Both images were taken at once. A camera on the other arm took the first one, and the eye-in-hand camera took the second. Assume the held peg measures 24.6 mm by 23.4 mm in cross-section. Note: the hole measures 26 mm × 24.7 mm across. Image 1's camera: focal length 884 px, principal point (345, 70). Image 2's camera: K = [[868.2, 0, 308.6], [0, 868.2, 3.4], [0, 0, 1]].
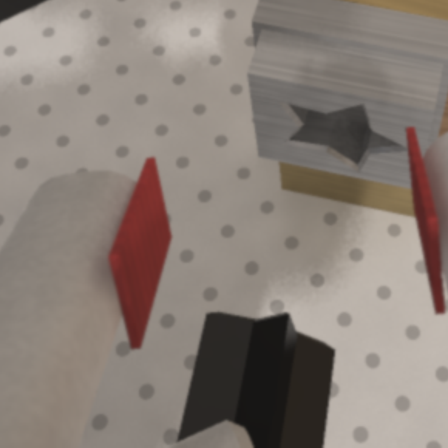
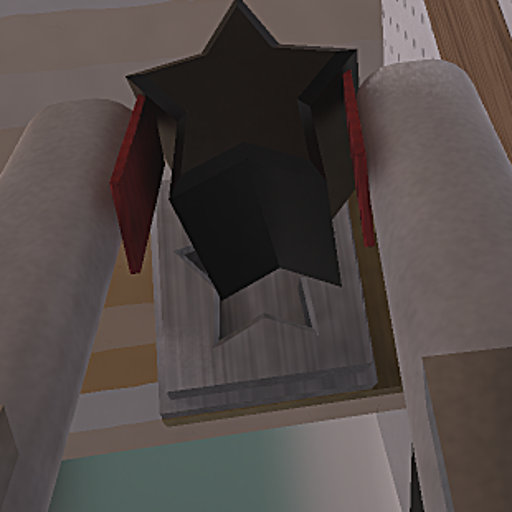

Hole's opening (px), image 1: (338, 135)
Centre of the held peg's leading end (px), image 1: (265, 333)
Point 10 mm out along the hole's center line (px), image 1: (327, 178)
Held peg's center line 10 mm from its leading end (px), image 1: (256, 387)
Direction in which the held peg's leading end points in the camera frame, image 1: [0.11, -0.76, 0.65]
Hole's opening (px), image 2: (258, 267)
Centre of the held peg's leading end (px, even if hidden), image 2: (277, 218)
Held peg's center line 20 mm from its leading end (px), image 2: (258, 152)
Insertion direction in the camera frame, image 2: [-0.07, 0.51, 0.86]
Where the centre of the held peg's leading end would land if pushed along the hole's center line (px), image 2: (268, 290)
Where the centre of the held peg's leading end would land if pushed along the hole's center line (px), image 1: (319, 134)
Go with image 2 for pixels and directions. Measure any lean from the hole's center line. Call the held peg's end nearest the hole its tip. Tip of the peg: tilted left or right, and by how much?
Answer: Right by 8°
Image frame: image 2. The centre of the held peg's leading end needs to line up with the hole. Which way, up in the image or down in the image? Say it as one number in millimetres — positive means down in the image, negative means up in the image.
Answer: -4
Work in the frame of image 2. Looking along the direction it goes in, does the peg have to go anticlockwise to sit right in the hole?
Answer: Yes
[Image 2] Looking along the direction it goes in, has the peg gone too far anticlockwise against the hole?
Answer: No
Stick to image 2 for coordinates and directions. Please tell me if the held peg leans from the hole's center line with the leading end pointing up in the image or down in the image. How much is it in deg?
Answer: 5° down
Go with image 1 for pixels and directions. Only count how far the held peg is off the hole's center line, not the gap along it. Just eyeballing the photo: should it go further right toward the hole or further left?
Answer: It should go further right.
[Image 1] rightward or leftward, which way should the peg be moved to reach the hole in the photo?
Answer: rightward
